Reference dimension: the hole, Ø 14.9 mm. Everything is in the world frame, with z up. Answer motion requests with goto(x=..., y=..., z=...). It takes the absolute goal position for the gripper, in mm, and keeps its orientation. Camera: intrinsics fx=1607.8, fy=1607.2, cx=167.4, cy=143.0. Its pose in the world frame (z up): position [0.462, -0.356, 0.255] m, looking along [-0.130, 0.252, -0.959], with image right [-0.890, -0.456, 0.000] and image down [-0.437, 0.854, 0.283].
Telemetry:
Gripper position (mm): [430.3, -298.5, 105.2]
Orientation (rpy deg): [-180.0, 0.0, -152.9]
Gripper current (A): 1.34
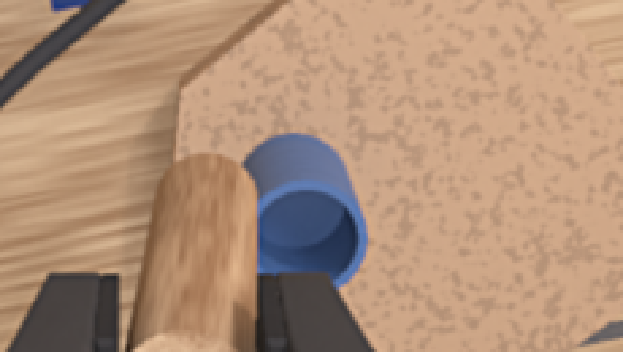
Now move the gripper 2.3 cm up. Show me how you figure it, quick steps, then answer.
Now at [430.3, -298.5, 105.2]
Move by [0.0, 0.0, 23.0]
x: 430.3 + 0.0 = 430.3
y: -298.5 + 0.0 = -298.5
z: 105.2 + 23.0 = 128.2
So: goto(x=430.3, y=-298.5, z=128.2)
